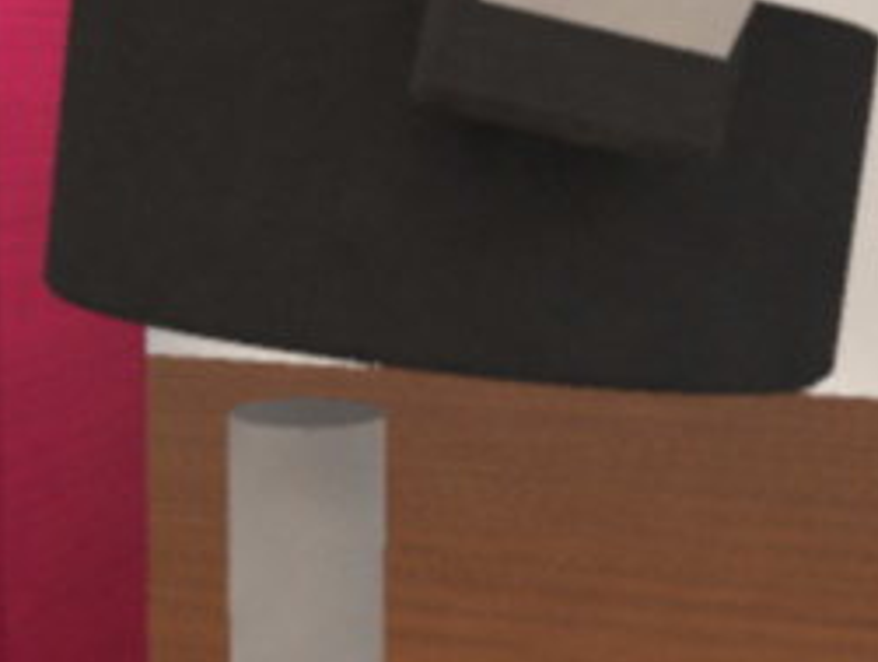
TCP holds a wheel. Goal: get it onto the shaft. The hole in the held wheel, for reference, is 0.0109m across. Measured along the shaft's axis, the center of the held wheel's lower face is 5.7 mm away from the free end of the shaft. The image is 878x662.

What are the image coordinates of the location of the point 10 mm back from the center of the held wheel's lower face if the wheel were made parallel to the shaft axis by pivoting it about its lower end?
(433, 167)

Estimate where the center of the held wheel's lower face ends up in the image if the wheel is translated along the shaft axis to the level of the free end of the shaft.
(430, 421)

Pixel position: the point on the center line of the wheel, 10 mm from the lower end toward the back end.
(450, 167)

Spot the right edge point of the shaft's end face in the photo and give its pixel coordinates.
(385, 413)

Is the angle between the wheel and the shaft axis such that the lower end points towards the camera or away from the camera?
Towards

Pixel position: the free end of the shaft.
(307, 412)

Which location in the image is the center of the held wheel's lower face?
(431, 330)

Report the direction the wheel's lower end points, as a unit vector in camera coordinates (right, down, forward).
[-0.11, 0.99, 0.10]

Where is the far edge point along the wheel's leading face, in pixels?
(418, 299)

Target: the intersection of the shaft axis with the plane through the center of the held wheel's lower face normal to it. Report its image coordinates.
(307, 323)
